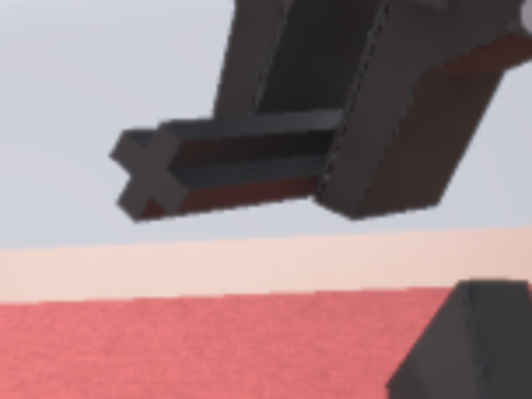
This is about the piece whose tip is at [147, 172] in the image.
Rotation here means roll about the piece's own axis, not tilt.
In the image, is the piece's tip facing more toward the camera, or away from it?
Toward
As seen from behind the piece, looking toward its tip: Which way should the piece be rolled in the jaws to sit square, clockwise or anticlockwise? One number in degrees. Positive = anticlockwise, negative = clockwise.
-15.1
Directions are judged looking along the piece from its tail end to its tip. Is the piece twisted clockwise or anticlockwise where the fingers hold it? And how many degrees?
Anticlockwise, 15.1 deg
